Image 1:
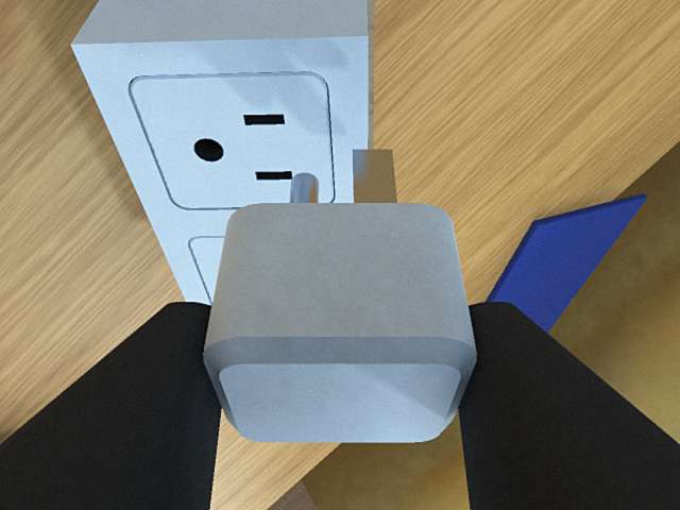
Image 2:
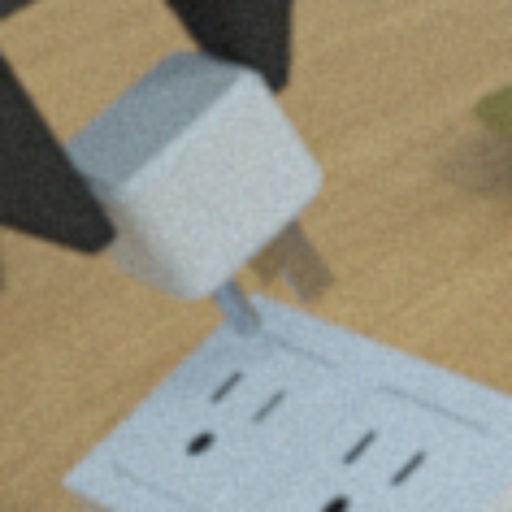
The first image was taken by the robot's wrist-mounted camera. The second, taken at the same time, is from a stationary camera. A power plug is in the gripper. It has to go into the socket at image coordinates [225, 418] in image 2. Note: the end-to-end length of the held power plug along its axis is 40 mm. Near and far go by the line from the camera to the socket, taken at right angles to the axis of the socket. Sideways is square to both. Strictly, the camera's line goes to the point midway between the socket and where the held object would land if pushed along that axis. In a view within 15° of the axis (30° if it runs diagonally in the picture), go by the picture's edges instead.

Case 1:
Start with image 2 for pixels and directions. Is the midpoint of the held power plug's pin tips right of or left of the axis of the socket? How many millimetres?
17.2 mm right

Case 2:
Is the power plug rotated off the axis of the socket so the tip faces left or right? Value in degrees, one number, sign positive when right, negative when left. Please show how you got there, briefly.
Tip at (277, 304)
30 mm back along its center line: (182, 166)
If it were straight, that would be at (180, 168)
The difference has a component of 3.0 px right
At about 6.5 px/mm, that's 3.0 / 6.5 = 0.5 mm
Its rear end leans asin(0.5 / 30) = 1° that way, so its tip points left
Answer: -1

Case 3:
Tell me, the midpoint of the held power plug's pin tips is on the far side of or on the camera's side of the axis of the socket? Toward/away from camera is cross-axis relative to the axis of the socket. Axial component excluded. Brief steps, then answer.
Image 2: tip at (277, 304), socket at (225, 418)
Image 1: tip at (340, 181), socket at (241, 149)
Let g be the gap along the axis, d the offset away from image 2's camera, and s the offset to the right in image 2
s ≈ 17.2 mm
In image 2 it looks 9.8 mm out along the axis: 0.85 g + 0.53 d - 0.01 s = 9.8
In image 1 it looks 1.2 mm out along the axis: 0.65 g - 0.76 d - 0.03 s = 1.2
Solving: g = 8.6 mm, d = 5.1 mm
Answer: far side

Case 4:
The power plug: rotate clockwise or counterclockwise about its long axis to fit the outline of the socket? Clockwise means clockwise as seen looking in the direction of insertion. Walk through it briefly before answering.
Across its tip, its midline runs from (240, 338) to (313, 271)
Matched to the socket, that would run from (241, 339) to (312, 270)
So it's rolled about 2° clockwise
Answer: counterclockwise
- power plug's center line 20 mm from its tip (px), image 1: (340, 274)
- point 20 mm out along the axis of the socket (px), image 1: (224, 231)
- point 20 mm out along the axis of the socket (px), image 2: (160, 331)
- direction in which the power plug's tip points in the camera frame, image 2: [0.42, 0.69, 0.60]
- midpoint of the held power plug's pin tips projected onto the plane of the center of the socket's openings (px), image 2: (303, 342)
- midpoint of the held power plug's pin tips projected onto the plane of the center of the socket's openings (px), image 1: (340, 148)
